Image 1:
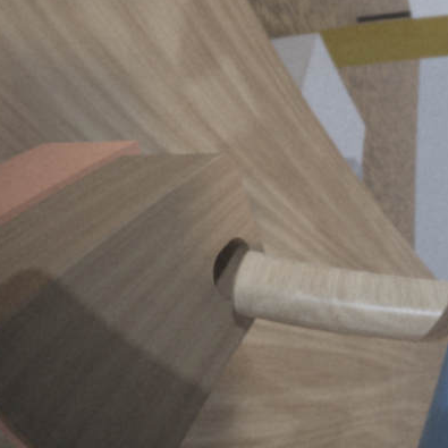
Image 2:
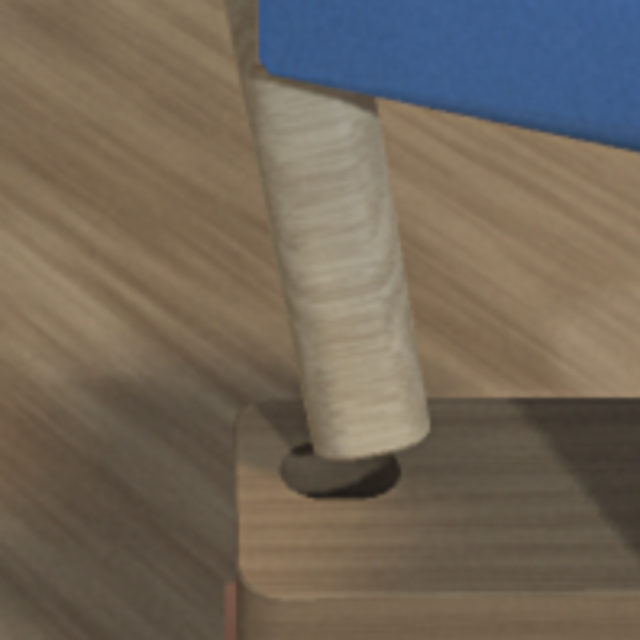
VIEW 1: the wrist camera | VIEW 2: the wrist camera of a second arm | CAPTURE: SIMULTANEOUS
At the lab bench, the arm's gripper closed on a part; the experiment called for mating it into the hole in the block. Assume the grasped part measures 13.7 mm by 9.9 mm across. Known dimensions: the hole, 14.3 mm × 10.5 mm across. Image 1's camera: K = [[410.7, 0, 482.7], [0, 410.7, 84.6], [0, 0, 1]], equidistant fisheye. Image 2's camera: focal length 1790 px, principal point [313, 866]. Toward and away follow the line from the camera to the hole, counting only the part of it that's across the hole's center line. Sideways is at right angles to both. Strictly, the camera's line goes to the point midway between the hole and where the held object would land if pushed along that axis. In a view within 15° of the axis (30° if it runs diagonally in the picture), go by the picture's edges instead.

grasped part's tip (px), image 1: [241, 280]
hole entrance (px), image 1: [233, 268]
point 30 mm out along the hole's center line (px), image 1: [376, 276]
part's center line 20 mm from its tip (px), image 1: [345, 301]
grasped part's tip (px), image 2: [372, 443]
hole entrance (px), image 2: [340, 469]
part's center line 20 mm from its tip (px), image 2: [341, 271]
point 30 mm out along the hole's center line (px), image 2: [350, 244]
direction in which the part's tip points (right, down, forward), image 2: [0.19, 0.82, 0.54]
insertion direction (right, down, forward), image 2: [-0.02, 0.61, 0.79]
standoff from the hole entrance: 0.4 cm
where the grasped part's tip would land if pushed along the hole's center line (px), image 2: [371, 469]
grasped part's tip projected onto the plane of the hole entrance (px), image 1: [225, 278]
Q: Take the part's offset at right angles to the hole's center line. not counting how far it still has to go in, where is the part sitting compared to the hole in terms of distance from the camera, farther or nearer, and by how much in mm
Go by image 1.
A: nearer, 3 mm
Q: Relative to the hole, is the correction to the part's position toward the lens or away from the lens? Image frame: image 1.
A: Away from the lens
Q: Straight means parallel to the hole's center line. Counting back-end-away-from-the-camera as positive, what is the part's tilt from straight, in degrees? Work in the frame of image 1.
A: 21 degrees
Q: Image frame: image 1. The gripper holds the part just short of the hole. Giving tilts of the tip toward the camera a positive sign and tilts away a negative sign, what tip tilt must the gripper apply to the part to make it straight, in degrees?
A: -21°
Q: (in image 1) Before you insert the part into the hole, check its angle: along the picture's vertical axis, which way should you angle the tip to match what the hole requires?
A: Down
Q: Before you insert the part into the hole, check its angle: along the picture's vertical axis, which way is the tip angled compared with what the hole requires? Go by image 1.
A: Up
